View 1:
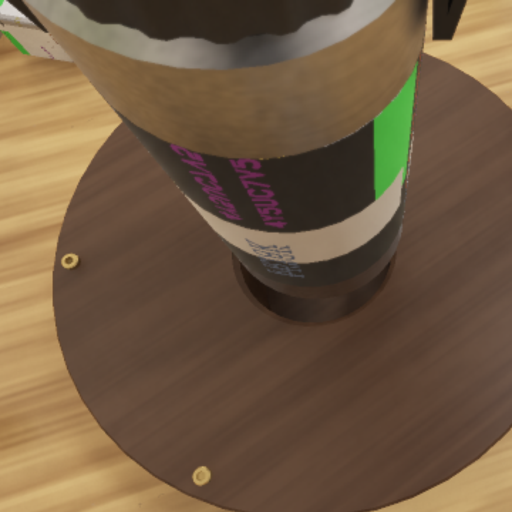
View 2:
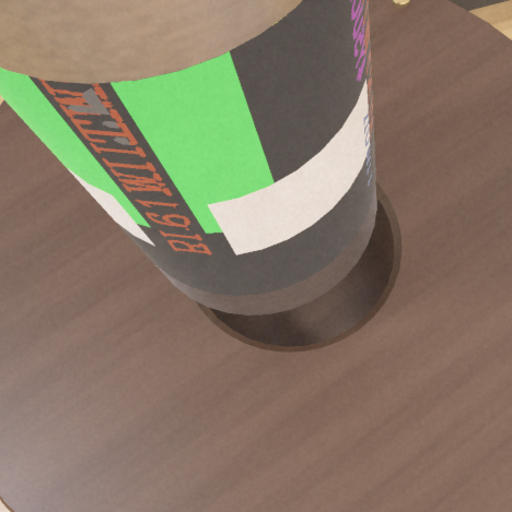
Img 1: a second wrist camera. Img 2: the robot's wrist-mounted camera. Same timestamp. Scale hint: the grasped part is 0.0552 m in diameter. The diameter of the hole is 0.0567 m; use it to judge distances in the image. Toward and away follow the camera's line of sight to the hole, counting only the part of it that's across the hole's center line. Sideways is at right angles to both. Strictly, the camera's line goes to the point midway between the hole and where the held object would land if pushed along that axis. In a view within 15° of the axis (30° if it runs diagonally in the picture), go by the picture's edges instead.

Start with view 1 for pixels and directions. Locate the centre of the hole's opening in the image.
(314, 247)
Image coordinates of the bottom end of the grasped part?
(317, 218)
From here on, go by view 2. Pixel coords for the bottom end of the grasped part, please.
(262, 209)
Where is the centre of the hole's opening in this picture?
(291, 244)
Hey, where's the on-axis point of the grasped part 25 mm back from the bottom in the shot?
(237, 148)
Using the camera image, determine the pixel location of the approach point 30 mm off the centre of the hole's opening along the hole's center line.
(281, 193)
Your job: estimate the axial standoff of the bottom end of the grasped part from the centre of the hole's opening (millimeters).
21.7
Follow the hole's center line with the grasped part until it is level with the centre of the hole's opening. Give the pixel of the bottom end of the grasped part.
(271, 244)
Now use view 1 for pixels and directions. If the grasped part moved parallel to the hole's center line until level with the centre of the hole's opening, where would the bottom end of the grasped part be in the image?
(329, 247)
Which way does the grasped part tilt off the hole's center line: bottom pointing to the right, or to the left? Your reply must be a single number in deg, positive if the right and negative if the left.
-3
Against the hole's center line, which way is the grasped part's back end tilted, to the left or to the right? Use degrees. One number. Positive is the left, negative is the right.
-3
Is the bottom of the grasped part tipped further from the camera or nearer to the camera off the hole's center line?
further
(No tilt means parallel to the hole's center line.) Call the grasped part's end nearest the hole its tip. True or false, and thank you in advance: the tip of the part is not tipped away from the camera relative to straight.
False
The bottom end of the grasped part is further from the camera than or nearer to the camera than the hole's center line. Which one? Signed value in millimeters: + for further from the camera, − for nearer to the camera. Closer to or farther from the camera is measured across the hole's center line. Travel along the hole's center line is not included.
-2.4
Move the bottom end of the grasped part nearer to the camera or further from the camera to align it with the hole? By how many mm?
2.4 mm further
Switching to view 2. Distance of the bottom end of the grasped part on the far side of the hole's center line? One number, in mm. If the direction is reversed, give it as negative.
1.4
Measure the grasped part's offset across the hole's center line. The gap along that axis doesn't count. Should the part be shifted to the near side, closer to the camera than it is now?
Yes
